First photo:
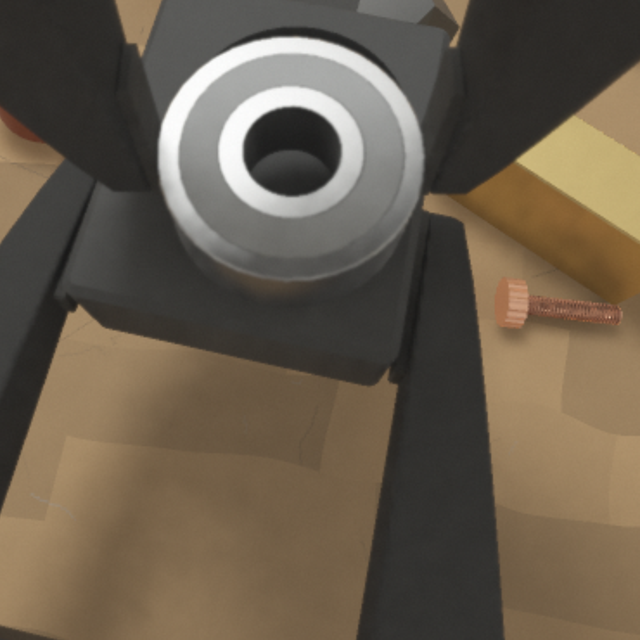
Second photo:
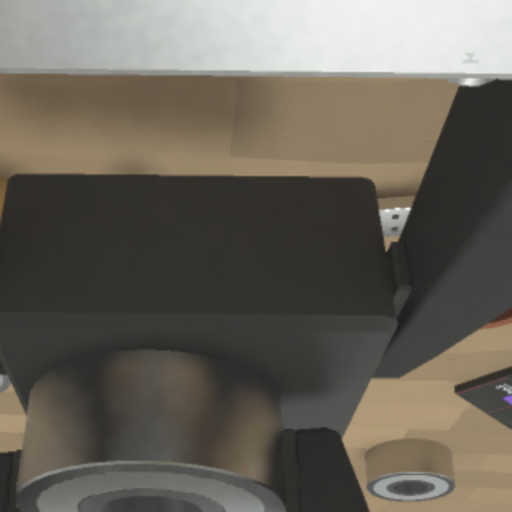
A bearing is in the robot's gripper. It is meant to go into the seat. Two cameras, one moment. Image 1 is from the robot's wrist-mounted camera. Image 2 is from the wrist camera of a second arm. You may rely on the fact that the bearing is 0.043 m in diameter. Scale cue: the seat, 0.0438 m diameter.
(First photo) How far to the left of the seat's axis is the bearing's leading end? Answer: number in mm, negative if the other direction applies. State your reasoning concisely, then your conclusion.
Leading end at [290, 190], seat at [296, 122]
Gap along the axis ≈ 1.5 mm
Pushed straight in, it lands at [290, 194]
Its miss has a component of 5.2 px left
Scale that way ≈ 5.35 px/mm
Offset = 5.2 / 5.35 = 1.0 mm
=> 1.0

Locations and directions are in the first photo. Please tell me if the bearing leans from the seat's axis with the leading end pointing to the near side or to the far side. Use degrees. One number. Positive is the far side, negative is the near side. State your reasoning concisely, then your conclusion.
If it were straight, the bearing would be seen about 22° from end-on
It's seen about 22° from end-on
Its rear end leans 22 - 22 = 0°
=> 0

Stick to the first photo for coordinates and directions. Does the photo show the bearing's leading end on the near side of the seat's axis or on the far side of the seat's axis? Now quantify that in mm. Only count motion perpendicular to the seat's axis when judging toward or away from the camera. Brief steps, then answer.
The first photo: leading end at [290, 190], seat at [296, 122]
The second photo: leading end at [156, 413], seat at [170, 439]
Let g be the gap along the axis, d the offset away from the first photo's camera, and s the offset to the right in the first photo
s ≈ -1.0 mm
In the first photo it looks -12.4 mm out along the axis: 0.46 g + 0.89 d + 0.01 s = -12.4
In the second photo it looks -4.4 mm out along the axis: 0.92 g + 0.38 d + 0.09 s = -4.4
Solving: g = 1.4 mm, d = -14.6 mm
=> 14.6 mm to the near side
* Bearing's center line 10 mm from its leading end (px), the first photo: [291, 168]
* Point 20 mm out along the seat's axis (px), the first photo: [297, 67]
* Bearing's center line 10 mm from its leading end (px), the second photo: [153, 468]
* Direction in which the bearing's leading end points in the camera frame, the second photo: [0.02, -0.87, 0.49]
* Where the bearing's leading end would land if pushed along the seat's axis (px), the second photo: [156, 405]
